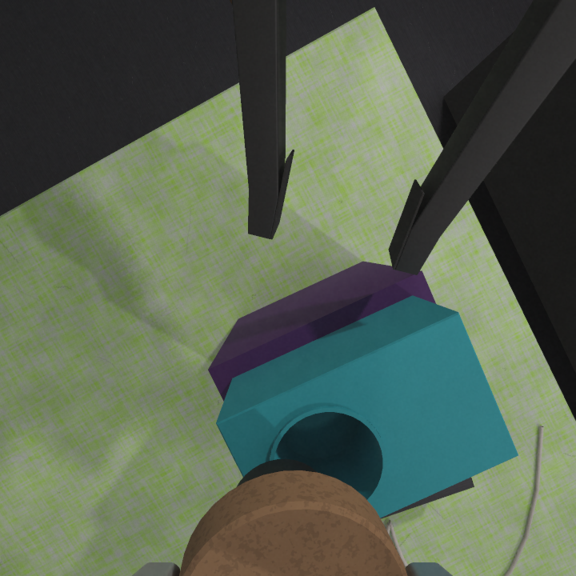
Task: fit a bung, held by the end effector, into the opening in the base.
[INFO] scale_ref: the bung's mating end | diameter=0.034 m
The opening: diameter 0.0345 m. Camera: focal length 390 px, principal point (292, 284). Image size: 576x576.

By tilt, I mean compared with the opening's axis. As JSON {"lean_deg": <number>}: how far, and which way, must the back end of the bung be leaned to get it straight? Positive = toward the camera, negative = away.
{"lean_deg": -1.6}

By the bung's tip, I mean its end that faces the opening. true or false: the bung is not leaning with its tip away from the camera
false

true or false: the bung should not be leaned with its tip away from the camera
true

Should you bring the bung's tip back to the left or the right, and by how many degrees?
The right, 4.7°

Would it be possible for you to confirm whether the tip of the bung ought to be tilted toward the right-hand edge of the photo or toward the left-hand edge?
It ought to be tilted toward the right-hand edge.

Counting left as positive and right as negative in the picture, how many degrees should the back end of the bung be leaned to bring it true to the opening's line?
4.7°

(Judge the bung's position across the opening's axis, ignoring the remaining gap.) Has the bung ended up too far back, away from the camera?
Yes

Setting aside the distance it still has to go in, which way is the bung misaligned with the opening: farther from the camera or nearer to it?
Farther

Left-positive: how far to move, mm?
-15.5 mm
